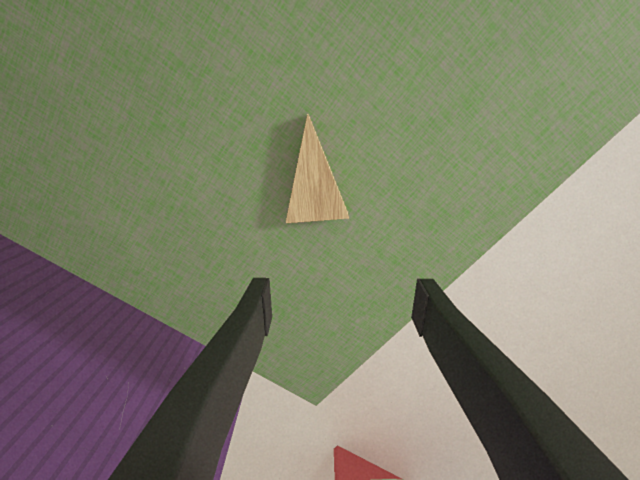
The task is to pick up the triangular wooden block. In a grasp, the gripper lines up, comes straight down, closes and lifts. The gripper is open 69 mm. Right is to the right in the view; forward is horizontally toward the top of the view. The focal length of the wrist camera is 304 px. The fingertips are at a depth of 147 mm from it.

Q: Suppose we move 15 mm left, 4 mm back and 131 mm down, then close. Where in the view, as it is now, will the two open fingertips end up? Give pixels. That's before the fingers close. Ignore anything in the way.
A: (277, 216) and (355, 216)

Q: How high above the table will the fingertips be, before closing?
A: 8 mm

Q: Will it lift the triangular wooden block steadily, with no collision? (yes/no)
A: yes

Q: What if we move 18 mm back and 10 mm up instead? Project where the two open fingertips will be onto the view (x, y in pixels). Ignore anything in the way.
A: (270, 341) and (415, 342)

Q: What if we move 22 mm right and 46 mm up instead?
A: (315, 373) and (515, 374)

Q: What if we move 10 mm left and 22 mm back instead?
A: (253, 334) and (388, 335)

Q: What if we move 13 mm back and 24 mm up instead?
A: (264, 355) and (425, 356)
